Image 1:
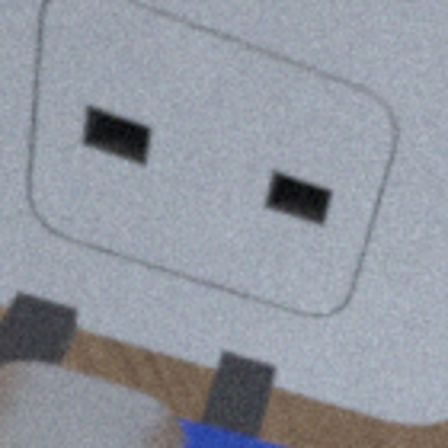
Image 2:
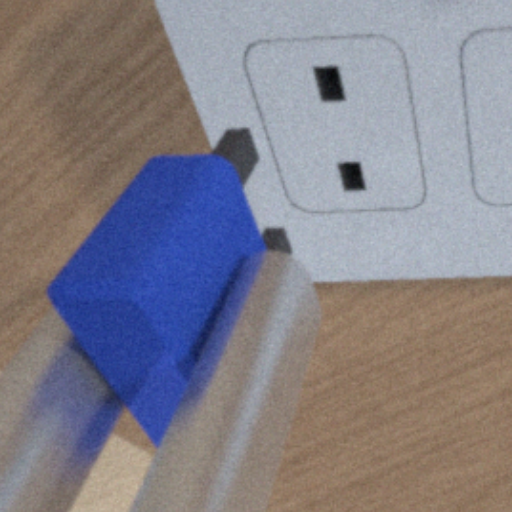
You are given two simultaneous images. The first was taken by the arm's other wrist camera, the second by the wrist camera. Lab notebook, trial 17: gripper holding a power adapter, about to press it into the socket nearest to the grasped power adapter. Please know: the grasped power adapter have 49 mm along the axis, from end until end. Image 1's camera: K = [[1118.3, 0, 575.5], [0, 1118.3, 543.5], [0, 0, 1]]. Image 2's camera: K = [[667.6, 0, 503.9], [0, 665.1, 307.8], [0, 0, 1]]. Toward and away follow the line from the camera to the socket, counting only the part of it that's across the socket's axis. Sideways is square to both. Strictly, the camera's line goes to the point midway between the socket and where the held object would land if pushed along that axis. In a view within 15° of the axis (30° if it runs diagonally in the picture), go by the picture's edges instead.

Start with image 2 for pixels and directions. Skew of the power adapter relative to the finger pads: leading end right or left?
Right

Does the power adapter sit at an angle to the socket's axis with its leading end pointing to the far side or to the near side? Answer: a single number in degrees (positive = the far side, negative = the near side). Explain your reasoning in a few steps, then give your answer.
Leading end at (263, 193)
30 mm back along its center line: (206, 299)
If it were straight, that would be at (211, 296)
The difference has a component of 4.8 px to the far side
At about 4.26 px/mm, that's 4.8 / 4.26 = 1.1 mm
Its rear end leans asin(1.1 / 30) = 2° that way, so its leading end points to the near side
Answer: -2

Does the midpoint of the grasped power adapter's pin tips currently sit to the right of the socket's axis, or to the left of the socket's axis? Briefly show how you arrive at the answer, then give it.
Leading end at (263, 193), socket at (341, 132)
Gap along the axis ≈ 22.9 mm
Pushed straight in, it lands at (292, 135)
Its miss has a component of 43.5 px left
Scale that way ≈ 4.9 px/mm
Offset = 43.5 / 4.9 = 8.9 mm
Answer: Left

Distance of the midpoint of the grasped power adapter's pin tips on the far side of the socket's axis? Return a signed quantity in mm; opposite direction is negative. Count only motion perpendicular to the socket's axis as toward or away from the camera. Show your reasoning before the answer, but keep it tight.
Image 2: leading end at (263, 193), socket at (341, 132)
Image 1: leading end at (150, 341), socket at (209, 168)
Let g be the gap along the axis, d the offset away from image 2's camera, and s the offset to the right in image 2
s ≈ -8.9 mm
In image 2 it looks 16.6 mm out along the axis: 0.52 g + 0.86 d + 0.05 s = 16.6
In image 1 it looks 2.6 mm across the axis (right is positive): 0.93 d + 0.36 s = 2.6
Solving: g = 22.5 mm, d = 6.2 mm
Answer: 6.2

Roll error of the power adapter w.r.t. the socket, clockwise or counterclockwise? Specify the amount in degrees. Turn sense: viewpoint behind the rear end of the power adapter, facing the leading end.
0°
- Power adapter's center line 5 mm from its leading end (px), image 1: (139, 367)
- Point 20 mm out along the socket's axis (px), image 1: (169, 248)
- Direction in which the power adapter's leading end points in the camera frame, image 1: [-0.03, -0.71, 0.70]
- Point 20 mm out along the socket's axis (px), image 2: (321, 182)
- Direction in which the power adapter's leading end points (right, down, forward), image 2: [0.04, -0.70, 0.72]
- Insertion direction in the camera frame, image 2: [0.01, -0.68, 0.73]
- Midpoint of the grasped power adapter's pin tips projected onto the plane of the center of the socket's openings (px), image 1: (196, 243)

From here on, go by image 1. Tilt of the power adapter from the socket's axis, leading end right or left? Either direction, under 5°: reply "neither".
neither
